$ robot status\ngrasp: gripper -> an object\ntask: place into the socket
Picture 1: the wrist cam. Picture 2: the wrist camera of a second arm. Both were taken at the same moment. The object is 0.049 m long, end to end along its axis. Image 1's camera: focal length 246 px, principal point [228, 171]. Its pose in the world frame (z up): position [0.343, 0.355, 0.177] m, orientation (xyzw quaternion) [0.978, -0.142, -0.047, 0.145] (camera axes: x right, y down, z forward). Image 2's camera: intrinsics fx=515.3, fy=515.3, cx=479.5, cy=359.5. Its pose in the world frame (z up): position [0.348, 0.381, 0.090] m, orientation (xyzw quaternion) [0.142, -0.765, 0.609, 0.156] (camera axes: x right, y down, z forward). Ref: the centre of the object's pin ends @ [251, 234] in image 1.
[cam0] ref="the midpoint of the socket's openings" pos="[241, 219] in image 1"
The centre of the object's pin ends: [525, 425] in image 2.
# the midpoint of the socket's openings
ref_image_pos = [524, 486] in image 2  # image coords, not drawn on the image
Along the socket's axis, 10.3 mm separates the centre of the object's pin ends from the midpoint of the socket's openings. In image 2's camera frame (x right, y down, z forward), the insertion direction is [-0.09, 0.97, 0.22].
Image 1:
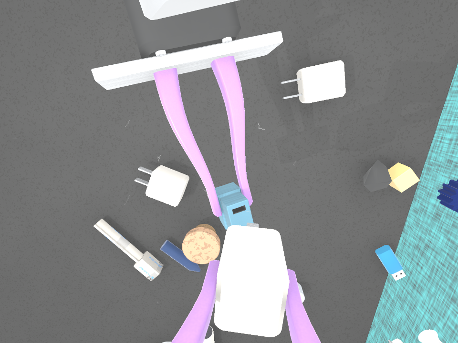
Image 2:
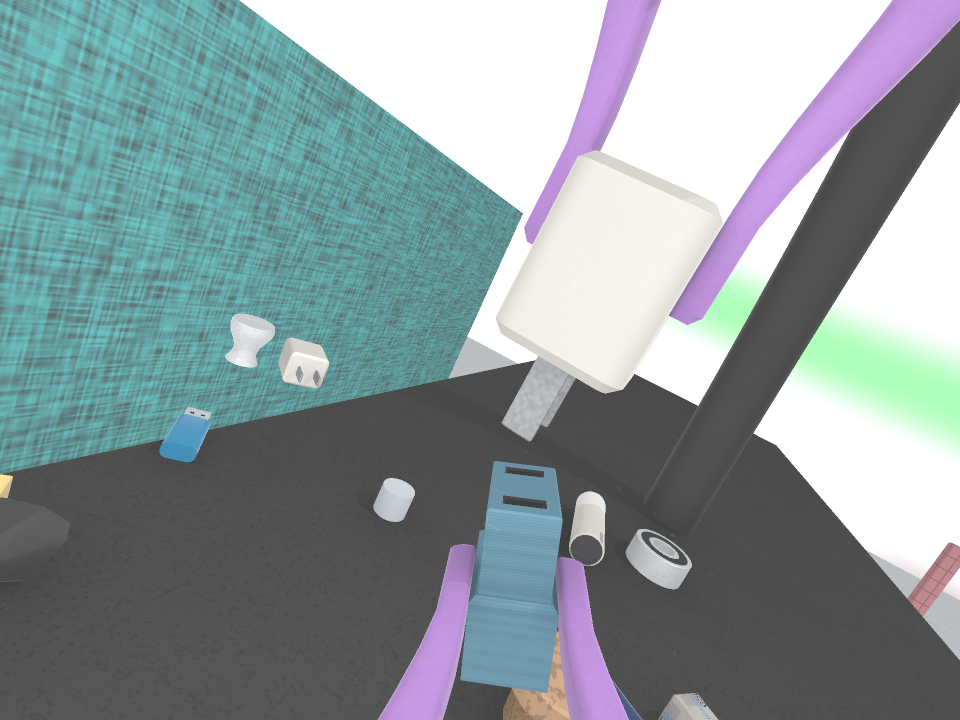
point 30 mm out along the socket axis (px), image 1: [262, 244]
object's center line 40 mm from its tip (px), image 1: [250, 288]
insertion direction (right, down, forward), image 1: [-0.26, -0.20, 0.95]
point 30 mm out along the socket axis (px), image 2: [543, 331]
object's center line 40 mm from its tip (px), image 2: [630, 238]
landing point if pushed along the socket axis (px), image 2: [519, 474]
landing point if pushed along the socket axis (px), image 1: [245, 226]
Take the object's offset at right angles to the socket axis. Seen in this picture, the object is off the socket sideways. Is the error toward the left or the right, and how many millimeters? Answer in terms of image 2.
Toward the left, 1 mm
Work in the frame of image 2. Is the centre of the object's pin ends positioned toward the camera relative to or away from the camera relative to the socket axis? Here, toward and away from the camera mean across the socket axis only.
away
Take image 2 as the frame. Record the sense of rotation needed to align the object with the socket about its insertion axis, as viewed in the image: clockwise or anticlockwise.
anticlockwise
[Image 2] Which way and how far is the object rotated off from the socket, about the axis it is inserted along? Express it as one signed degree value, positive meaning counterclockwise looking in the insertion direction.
-18°
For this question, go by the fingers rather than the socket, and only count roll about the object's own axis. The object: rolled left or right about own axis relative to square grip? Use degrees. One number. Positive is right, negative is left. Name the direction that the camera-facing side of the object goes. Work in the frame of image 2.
0
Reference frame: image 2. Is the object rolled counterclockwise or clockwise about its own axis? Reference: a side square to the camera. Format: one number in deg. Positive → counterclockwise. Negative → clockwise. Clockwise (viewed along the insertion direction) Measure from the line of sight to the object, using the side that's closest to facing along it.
-8
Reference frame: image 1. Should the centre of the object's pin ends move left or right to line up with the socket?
left
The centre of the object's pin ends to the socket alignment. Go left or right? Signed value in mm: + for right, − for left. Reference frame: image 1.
-2
